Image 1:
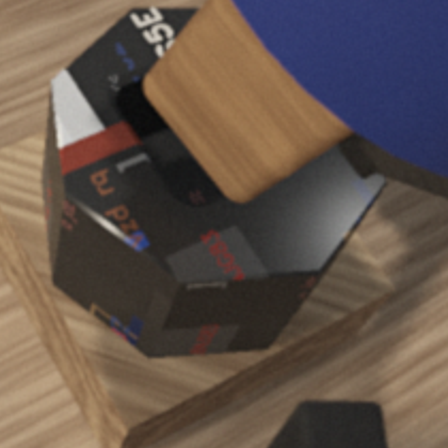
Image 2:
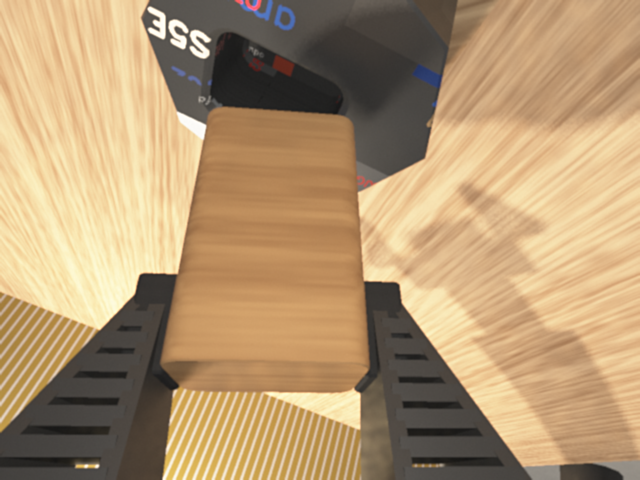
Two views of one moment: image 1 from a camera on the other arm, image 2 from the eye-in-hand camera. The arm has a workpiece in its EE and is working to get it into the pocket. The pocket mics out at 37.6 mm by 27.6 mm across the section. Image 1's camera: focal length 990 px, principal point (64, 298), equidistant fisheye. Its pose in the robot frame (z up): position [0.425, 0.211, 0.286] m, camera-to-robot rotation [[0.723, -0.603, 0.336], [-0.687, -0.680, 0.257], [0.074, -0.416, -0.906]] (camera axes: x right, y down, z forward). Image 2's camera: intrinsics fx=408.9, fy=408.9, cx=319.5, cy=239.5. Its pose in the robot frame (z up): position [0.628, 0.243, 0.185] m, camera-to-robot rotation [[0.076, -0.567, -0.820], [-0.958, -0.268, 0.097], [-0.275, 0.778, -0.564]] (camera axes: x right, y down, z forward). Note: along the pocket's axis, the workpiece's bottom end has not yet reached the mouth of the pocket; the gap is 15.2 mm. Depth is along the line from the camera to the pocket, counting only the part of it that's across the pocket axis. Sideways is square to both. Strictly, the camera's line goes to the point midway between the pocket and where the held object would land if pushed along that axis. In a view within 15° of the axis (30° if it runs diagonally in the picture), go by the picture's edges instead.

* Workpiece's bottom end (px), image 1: (227, 114)
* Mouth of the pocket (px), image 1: (194, 124)
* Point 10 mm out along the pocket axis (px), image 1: (202, 100)
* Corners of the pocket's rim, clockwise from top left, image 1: (107, 86), (200, 51), (282, 163), (187, 205)
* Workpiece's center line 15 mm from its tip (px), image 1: (253, 91)
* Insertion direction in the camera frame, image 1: [-0.07, 0.42, 0.91]
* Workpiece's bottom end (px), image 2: (281, 148)
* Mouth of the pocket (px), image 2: (271, 101)
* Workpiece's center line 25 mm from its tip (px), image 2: (276, 226)
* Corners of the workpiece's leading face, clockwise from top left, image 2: (204, 104), (356, 115), (341, 183), (218, 176)
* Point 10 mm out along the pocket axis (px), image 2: (258, 123)
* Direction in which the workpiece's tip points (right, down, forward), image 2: [-0.01, -0.86, 0.51]
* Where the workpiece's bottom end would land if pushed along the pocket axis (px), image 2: (298, 114)
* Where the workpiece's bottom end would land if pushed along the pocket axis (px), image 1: (214, 151)

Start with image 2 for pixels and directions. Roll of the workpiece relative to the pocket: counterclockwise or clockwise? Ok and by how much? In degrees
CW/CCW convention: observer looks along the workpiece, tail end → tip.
14 deg counterclockwise

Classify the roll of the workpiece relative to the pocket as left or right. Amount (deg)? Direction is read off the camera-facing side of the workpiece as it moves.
14 deg left

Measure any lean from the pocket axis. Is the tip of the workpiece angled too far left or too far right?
Too far left

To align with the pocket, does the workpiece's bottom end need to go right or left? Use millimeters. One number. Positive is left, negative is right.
9

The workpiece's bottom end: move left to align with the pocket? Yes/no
Yes
